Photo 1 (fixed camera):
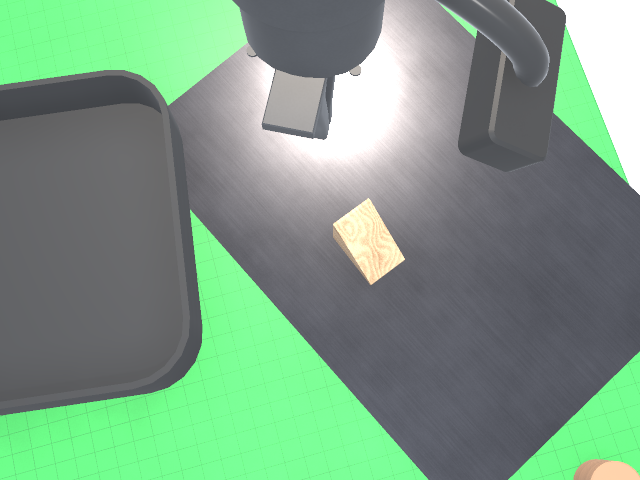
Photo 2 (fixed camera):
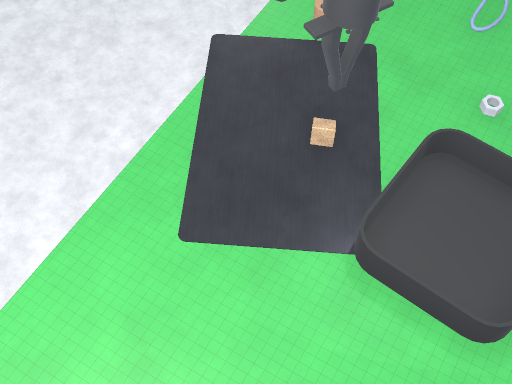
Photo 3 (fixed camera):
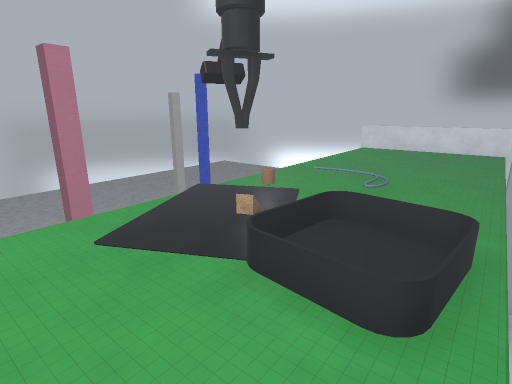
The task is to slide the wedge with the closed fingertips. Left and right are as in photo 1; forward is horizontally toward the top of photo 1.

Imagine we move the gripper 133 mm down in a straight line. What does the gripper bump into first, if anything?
Nothing
